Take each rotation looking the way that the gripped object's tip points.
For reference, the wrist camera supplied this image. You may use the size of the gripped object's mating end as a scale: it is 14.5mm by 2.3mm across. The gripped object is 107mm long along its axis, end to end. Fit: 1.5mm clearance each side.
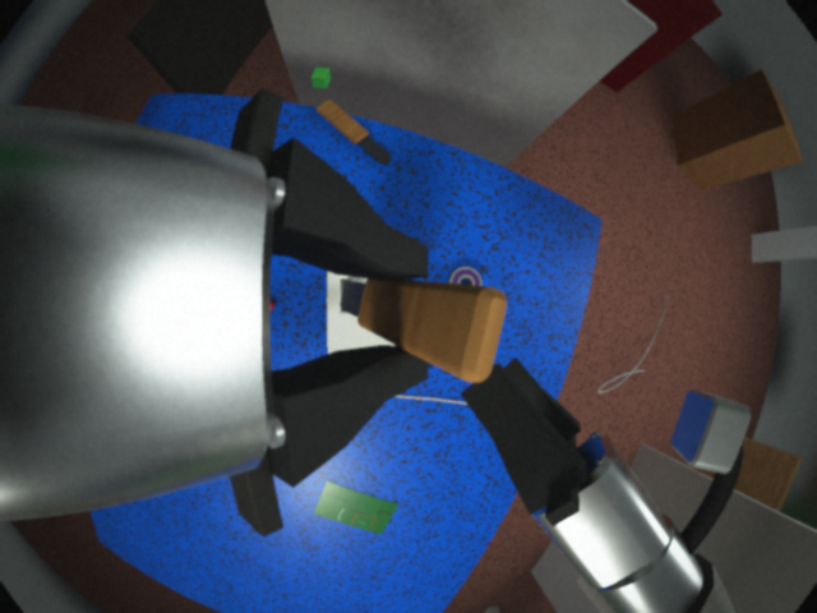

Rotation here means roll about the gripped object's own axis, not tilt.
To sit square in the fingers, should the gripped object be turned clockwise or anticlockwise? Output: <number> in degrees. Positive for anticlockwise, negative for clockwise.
11
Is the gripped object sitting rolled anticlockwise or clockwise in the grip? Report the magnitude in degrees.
11° clockwise
